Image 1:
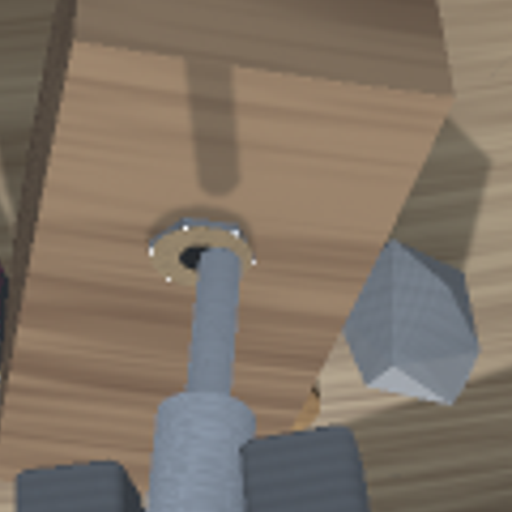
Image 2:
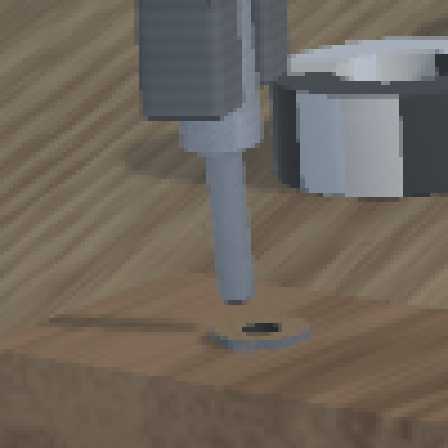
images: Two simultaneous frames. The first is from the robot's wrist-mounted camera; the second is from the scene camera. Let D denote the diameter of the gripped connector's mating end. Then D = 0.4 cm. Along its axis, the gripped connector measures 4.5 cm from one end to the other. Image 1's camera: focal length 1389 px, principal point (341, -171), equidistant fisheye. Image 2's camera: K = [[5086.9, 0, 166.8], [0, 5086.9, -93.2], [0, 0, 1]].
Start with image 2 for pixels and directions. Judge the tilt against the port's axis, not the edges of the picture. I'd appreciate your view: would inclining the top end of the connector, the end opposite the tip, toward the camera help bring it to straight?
No
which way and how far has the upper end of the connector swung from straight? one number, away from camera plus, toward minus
-5°
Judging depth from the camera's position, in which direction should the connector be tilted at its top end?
Away from the camera's position
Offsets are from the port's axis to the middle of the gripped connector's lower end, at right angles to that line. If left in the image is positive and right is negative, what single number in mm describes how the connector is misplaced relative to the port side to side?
+2.3 mm
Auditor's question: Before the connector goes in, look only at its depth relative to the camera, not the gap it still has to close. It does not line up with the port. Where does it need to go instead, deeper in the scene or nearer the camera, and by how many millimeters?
Nearer the camera, 3.4 mm
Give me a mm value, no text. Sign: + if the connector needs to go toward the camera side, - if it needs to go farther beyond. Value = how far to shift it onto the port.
3.4
